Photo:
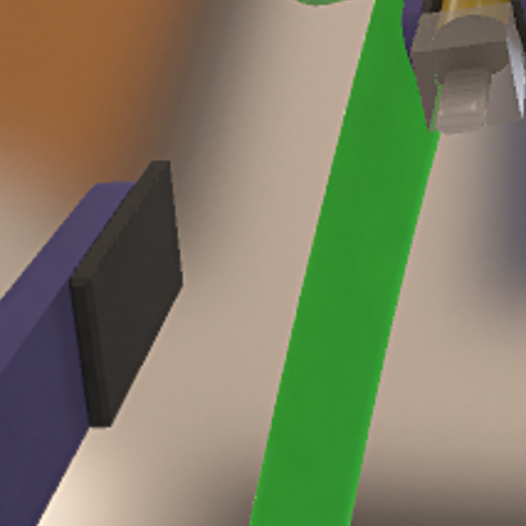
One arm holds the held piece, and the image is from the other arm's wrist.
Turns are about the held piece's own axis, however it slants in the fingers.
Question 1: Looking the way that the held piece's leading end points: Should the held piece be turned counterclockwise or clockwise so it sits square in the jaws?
Clockwise
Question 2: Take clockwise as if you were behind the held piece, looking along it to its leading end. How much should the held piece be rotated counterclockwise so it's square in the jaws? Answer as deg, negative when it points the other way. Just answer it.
-5
